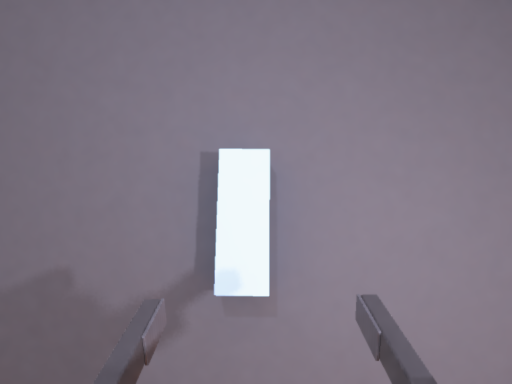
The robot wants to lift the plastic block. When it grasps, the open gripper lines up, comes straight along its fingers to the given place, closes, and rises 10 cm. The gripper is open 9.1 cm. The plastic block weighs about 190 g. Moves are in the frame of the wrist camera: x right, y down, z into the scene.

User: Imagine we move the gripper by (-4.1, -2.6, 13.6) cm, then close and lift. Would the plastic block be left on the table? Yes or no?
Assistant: Yes

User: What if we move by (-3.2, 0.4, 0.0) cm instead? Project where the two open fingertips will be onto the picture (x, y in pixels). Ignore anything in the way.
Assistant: (98, 318) and (288, 314)

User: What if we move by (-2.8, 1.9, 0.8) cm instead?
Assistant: (115, 341) and (294, 337)

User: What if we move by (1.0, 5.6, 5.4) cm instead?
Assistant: (205, 364) and (345, 361)

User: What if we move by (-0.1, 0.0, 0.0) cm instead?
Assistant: (163, 310) and (353, 306)
